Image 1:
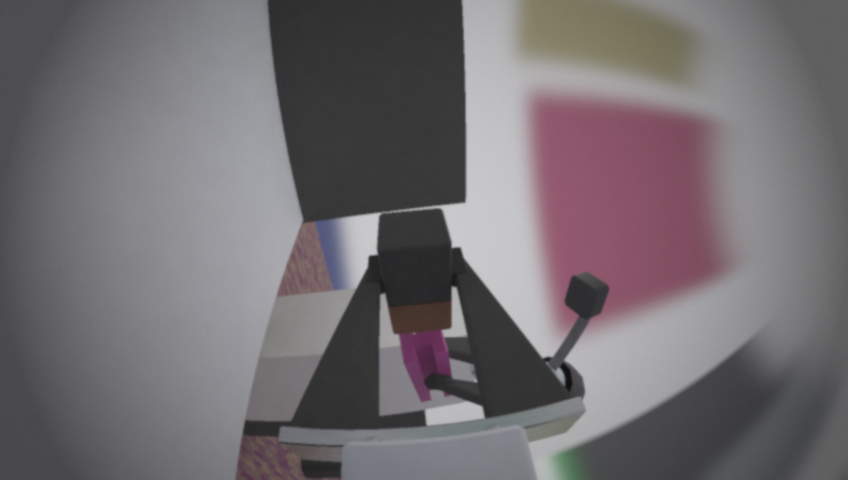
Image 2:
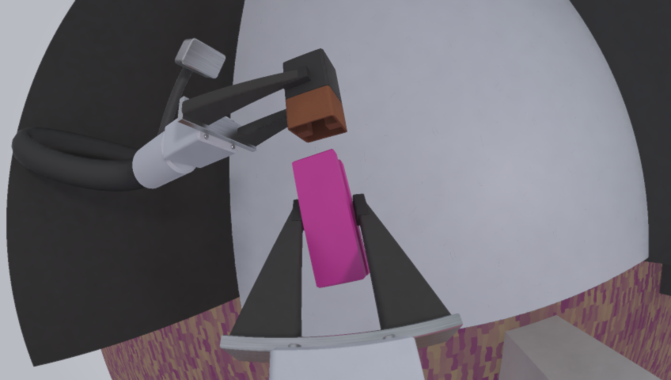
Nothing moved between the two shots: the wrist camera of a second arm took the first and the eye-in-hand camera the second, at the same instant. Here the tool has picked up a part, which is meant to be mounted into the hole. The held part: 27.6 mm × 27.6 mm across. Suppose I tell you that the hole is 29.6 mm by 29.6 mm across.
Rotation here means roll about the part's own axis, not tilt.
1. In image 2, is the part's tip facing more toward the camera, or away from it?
Away
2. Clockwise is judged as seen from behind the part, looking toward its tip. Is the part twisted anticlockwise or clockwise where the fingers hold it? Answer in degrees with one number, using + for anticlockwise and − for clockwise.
15
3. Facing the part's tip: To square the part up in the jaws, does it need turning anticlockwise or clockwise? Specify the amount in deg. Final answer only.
15 degrees anticlockwise
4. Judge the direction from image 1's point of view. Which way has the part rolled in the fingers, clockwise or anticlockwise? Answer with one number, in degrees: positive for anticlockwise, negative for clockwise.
-15
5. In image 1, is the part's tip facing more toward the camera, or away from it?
Toward
